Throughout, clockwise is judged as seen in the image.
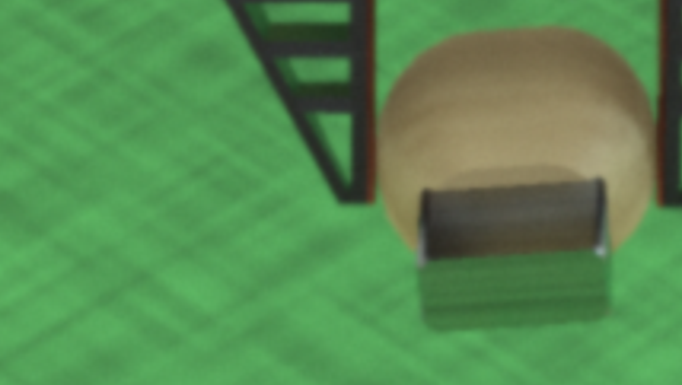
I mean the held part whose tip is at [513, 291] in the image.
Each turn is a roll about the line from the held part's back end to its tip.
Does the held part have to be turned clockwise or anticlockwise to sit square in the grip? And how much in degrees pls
5 deg clockwise
